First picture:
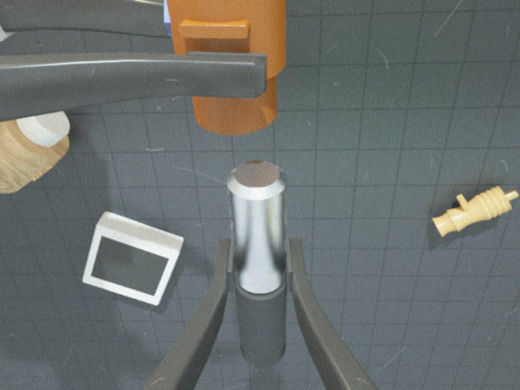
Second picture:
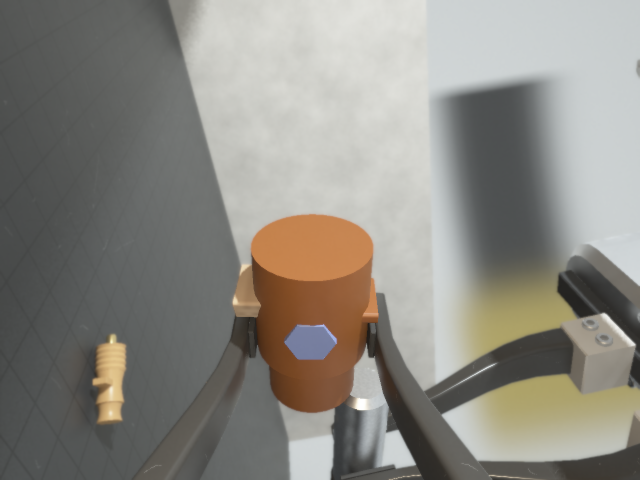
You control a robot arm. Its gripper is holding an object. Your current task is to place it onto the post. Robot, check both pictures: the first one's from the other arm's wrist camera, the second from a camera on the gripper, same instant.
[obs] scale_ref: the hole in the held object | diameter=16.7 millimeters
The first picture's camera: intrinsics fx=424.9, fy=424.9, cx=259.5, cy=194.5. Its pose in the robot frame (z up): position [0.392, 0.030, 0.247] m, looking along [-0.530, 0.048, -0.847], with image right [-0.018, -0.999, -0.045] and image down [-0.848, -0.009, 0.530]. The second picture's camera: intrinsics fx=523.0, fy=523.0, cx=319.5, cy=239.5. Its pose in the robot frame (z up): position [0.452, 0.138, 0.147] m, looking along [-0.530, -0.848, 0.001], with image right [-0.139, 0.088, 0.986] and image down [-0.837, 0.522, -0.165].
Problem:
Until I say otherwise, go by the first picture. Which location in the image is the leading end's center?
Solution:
x=236, y=113
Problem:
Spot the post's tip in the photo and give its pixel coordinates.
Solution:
x=256, y=173
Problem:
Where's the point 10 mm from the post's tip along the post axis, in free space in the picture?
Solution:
x=255, y=140
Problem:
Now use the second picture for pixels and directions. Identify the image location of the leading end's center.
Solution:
x=311, y=379
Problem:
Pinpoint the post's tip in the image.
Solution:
x=363, y=383
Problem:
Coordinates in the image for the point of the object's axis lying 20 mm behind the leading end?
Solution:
x=312, y=320
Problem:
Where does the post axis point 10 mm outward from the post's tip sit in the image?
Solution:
x=365, y=356
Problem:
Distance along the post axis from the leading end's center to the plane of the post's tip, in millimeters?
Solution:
8.7 mm
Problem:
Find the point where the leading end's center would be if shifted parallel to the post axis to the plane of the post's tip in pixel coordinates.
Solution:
x=311, y=402
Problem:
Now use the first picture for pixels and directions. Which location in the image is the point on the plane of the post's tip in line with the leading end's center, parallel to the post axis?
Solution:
x=238, y=141
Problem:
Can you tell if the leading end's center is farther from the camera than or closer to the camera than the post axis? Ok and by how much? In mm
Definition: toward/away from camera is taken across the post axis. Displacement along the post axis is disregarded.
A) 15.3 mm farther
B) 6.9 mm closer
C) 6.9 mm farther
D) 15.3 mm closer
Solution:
A
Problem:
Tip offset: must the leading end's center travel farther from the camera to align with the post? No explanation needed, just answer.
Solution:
No
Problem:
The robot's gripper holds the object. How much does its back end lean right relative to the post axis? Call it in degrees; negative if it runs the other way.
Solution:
-1
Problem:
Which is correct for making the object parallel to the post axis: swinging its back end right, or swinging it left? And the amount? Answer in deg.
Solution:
1 deg right
